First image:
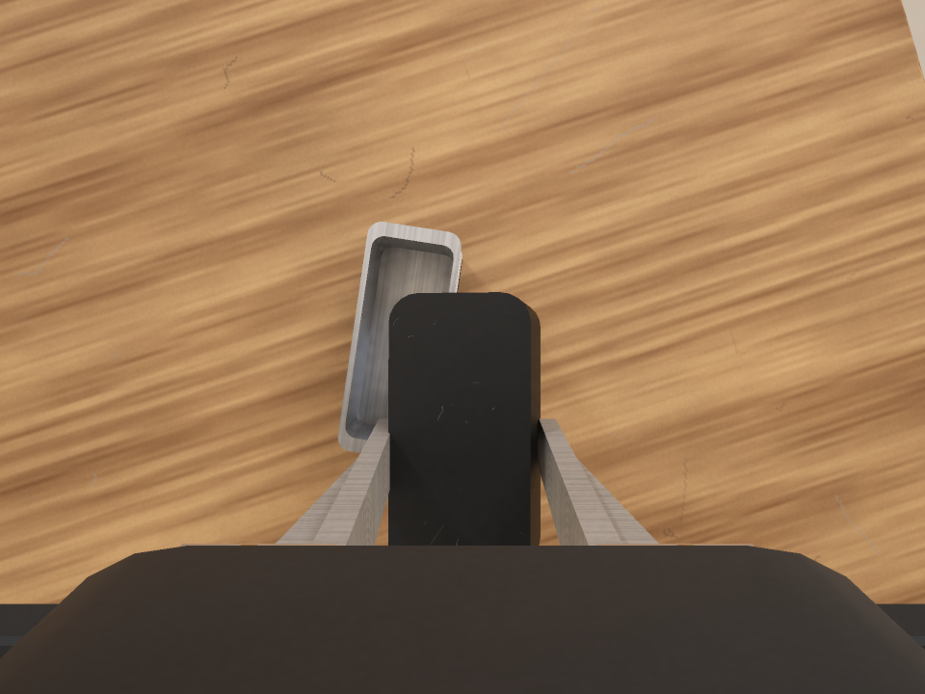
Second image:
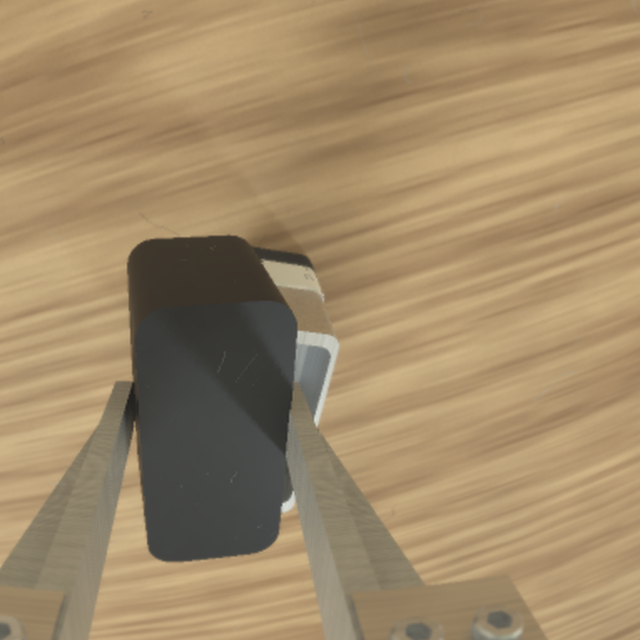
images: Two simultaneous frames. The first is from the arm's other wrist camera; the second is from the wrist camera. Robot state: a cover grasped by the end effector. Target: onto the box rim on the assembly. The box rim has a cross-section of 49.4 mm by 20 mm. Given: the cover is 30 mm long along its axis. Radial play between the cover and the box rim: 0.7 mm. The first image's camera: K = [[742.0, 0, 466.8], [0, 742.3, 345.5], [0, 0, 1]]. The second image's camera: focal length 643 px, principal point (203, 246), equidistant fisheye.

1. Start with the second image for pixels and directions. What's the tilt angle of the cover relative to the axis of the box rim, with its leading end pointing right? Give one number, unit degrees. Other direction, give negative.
-9.9

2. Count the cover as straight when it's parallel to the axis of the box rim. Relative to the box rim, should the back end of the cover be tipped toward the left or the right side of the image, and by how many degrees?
Toward the left side, 9.9 degrees

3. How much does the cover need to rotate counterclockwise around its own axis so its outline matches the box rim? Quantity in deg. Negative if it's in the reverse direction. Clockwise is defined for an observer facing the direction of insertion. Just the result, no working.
-8.7

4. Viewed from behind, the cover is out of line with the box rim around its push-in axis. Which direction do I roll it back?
Clockwise

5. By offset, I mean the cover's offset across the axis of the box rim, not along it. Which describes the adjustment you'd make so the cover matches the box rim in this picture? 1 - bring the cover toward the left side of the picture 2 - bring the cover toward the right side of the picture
2

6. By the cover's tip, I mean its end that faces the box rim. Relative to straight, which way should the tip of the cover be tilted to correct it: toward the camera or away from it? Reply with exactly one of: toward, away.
away

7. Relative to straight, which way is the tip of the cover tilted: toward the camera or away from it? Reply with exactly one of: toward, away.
toward

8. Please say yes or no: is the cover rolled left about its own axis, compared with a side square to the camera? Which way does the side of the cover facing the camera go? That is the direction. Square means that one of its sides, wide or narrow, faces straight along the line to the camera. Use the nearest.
no

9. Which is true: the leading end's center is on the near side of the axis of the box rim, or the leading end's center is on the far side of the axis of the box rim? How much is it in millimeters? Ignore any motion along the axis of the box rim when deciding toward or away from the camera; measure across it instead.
19.5 mm to the near side
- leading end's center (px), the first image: (481, 431)
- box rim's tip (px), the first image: (399, 342)
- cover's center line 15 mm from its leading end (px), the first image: (471, 439)
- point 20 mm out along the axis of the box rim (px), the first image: (391, 345)
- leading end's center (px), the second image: (191, 360)
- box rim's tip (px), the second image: (271, 428)
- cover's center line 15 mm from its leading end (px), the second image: (202, 401)
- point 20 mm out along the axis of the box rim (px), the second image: (278, 485)
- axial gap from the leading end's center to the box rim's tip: 3.0 mm
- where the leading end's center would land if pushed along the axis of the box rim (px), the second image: (192, 354)
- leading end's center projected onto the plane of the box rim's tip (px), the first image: (481, 428)
